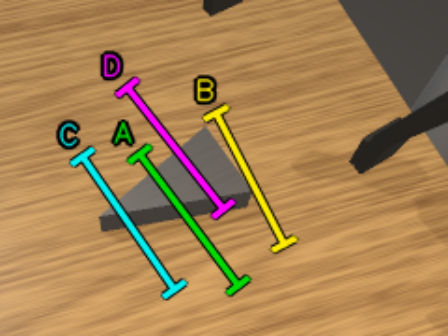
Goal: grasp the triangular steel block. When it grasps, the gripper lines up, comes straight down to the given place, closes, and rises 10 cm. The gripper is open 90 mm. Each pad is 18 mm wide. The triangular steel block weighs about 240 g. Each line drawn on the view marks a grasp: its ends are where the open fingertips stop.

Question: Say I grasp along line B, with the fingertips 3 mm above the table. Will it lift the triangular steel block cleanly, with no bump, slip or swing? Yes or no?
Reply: No
